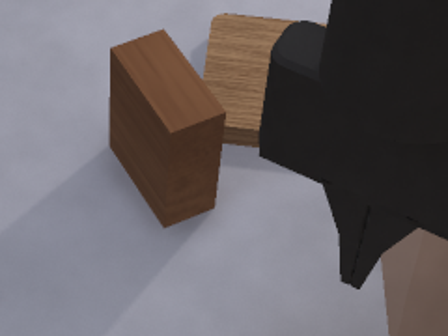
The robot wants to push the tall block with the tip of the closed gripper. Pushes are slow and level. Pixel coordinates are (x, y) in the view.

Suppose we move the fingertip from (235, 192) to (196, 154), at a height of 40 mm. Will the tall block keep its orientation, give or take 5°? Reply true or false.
true
